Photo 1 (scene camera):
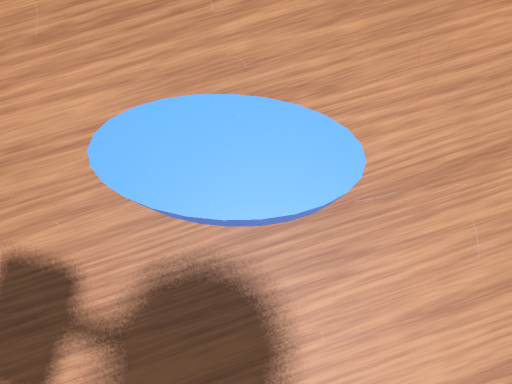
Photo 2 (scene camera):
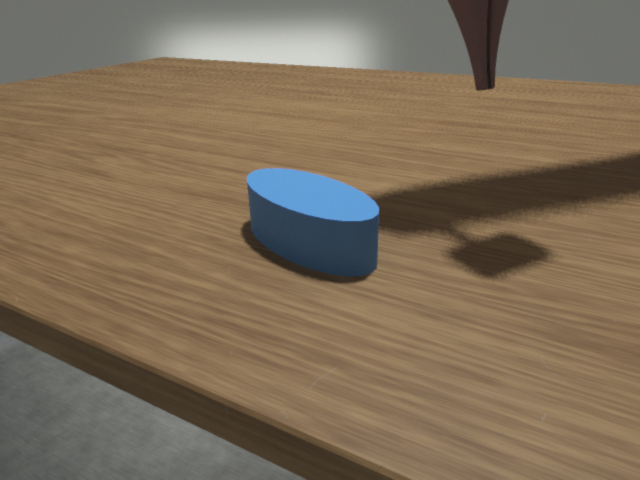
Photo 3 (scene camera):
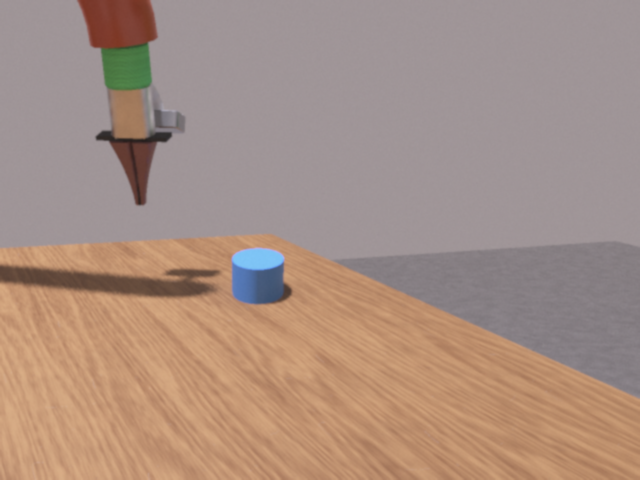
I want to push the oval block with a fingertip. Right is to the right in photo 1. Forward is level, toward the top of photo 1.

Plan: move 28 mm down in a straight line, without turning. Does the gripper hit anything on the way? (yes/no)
no
